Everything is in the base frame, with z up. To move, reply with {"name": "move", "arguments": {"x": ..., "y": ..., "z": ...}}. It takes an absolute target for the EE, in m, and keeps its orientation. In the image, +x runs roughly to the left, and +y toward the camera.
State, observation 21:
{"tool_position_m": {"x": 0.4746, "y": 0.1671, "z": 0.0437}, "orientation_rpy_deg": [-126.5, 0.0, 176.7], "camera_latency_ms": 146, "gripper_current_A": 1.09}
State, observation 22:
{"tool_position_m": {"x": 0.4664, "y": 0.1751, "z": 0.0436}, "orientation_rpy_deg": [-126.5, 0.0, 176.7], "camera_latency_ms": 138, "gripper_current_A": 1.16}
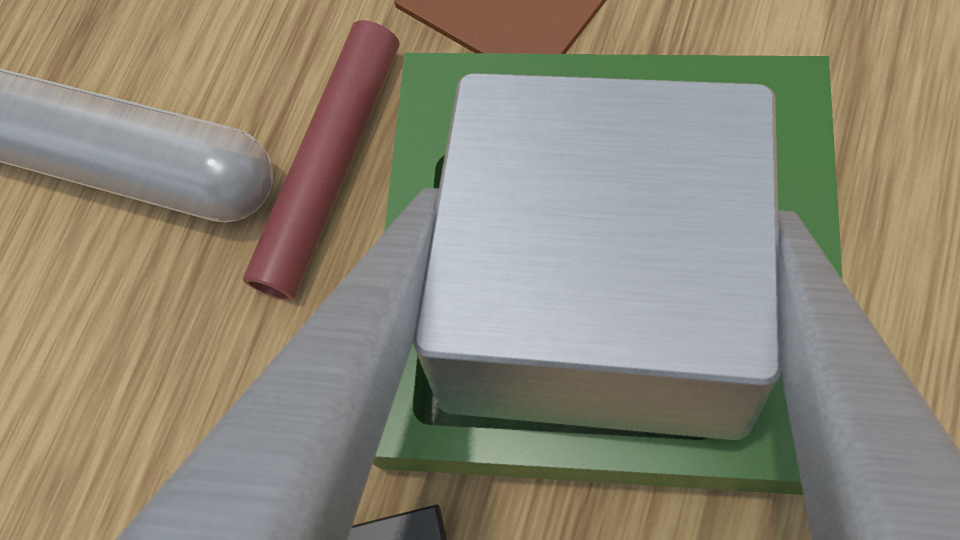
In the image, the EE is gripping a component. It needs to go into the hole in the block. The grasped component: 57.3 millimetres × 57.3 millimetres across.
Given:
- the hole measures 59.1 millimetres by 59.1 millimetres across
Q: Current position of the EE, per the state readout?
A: {"x": 0.4664, "y": 0.1751, "z": 0.0436}
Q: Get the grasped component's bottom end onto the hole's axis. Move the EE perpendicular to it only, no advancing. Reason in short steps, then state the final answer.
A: Now at {"x": 0.4664, "y": 0.1751, "z": 0.0436}
Move by {"x": 0.0063, "y": -0.0016, "z": 0.0000}
x: 0.4664 + 0.0063 = 0.4727
y: 0.1751 - 0.0016 = 0.1735
z: 0.0436 + 0.0000 = 0.0436
Answer: {"name": "move", "arguments": {"x": 0.4727, "y": 0.1735, "z": 0.0436}}
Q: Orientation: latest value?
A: [-126.5, 0.0, 176.7]
